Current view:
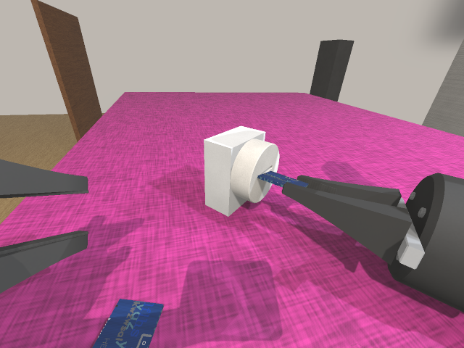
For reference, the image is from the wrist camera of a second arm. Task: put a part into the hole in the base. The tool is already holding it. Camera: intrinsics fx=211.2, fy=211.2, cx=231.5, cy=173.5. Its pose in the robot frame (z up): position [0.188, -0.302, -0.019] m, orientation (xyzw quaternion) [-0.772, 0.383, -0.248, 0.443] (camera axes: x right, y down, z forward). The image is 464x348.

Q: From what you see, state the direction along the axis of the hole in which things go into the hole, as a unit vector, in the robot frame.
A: [0.00, 1.00, 0.00]

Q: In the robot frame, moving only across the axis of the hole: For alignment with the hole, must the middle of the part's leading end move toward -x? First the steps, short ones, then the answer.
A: Move toward the bottom of the picture ≈ -2.4 mm, along [-0.50, 0.00, -0.86]
Move further from the camera ≈ 1.4 mm, along [0.86, 0.00, -0.50]
x: -2.4 × -0.5 + 1.4 × 0.86 = 2.4 mm
Answer: No

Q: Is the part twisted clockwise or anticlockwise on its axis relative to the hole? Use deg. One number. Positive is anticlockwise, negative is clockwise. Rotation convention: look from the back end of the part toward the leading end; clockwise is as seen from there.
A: -14

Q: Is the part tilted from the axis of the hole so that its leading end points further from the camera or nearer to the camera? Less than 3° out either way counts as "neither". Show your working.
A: If it were straight, the part would be seen about 69° from end-on
It's seen about 69° from end-on
Its back end leans 69 - 69 = 0°
Answer: neither

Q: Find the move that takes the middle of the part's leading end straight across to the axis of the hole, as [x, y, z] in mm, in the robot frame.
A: [2.4, 0.0, 1.4]

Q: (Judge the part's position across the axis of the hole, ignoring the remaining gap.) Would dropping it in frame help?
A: No

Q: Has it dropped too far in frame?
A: Yes

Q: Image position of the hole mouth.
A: (265,171)

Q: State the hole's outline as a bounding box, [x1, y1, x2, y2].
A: [258, 165, 272, 178]

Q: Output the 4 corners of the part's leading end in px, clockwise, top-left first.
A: (257,175), (270,170), (270,173), (257,178)

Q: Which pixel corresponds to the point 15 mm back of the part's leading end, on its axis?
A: (281,180)

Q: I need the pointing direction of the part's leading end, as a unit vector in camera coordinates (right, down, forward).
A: [-0.81, -0.32, 0.49]

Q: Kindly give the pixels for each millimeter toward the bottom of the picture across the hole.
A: 1.3

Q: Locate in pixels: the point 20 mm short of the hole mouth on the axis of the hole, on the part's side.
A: (289,179)

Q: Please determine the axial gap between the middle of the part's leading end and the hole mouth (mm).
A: 0.2 mm

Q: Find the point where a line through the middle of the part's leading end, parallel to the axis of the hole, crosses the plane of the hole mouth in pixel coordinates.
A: (264,174)

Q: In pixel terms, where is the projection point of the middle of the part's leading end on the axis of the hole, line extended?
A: (266,171)

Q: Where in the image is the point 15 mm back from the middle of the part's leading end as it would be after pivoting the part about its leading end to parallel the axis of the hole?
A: (281,180)
